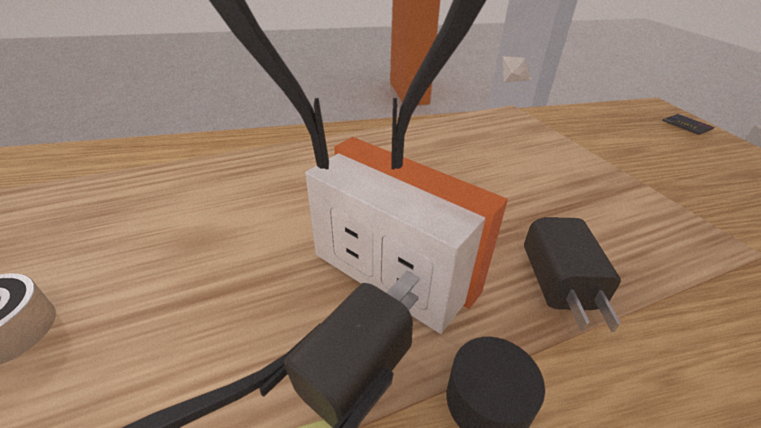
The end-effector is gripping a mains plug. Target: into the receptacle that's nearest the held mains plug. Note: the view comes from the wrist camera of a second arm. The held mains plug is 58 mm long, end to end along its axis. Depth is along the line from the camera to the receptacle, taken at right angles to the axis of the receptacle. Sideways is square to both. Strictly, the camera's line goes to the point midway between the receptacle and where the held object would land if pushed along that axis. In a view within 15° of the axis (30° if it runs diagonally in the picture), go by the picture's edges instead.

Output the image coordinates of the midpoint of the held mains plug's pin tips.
(413, 284)
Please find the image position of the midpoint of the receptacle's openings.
(404, 273)
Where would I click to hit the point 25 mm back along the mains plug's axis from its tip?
(375, 327)
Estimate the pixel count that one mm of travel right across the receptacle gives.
2.4
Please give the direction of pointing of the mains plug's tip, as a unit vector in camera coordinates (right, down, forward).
[0.62, -0.53, 0.58]
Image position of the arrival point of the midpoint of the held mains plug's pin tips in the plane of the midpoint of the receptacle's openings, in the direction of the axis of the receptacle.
(414, 283)
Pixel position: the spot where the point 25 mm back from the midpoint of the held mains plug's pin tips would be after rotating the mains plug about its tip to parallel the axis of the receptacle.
(375, 324)
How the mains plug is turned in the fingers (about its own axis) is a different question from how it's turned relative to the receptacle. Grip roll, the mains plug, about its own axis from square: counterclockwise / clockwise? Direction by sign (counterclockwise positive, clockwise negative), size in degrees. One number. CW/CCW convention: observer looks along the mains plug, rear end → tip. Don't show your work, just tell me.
0
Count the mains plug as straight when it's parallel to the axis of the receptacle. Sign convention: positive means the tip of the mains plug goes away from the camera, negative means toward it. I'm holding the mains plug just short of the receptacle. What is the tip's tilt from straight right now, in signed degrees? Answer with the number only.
-4
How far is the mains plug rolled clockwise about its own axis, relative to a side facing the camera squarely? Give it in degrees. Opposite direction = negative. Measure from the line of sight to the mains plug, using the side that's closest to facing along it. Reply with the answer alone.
-23
